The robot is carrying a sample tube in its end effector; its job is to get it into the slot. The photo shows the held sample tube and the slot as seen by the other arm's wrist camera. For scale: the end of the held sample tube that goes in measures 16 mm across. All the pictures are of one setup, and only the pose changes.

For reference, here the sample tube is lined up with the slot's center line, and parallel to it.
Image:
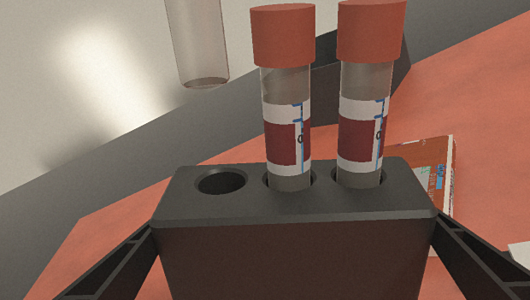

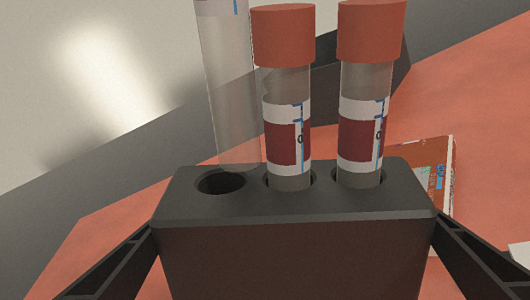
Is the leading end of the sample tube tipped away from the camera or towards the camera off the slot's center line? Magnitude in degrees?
0.0°
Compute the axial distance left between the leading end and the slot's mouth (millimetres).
5 mm

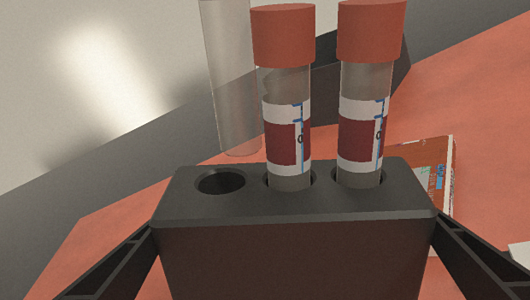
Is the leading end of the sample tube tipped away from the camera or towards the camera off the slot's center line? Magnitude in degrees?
0.0°
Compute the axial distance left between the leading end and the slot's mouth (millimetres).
9 mm

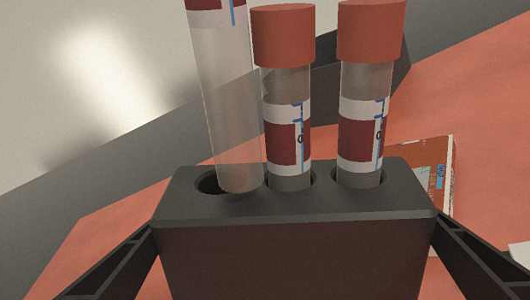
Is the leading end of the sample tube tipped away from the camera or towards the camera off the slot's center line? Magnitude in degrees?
Away, 1.2°
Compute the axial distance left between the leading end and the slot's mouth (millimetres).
4 mm
